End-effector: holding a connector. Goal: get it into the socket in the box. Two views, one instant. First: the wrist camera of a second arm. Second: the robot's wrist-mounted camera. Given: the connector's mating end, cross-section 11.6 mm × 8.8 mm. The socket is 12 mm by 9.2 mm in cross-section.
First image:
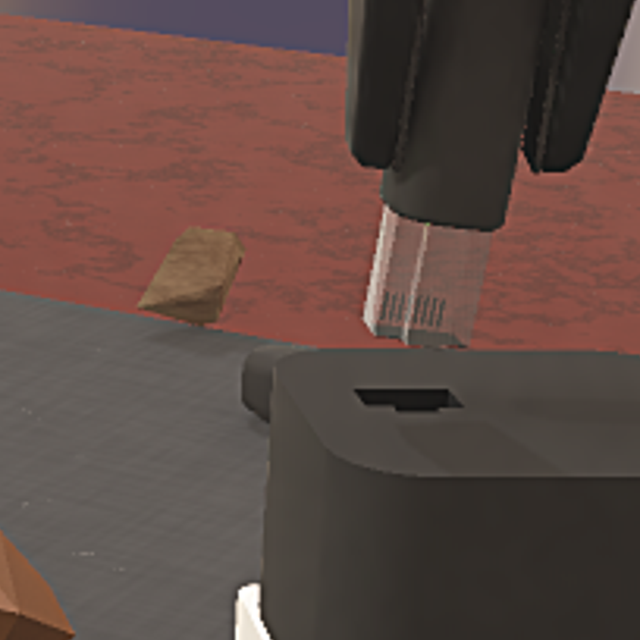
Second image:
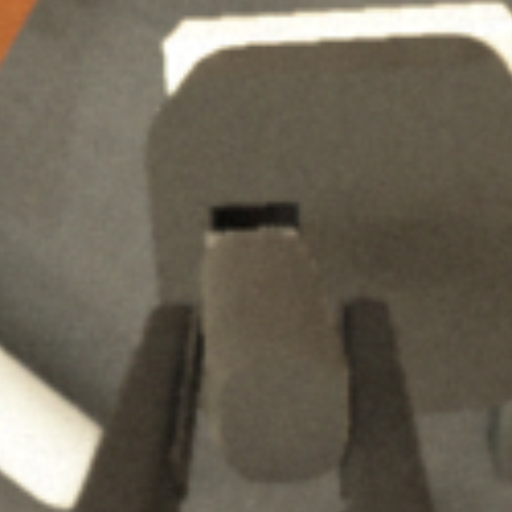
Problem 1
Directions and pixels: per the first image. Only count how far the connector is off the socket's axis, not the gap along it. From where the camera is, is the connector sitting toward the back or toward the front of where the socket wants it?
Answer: front
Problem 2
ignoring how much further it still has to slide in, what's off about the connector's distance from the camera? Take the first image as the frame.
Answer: it's too close
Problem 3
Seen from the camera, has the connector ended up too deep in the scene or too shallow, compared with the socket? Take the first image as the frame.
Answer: Too shallow
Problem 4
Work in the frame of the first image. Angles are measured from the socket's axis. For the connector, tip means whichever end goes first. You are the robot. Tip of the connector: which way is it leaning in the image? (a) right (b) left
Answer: b
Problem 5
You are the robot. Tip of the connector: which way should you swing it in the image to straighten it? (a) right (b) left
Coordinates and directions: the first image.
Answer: a
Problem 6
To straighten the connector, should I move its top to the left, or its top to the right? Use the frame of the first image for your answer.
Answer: Top to the left
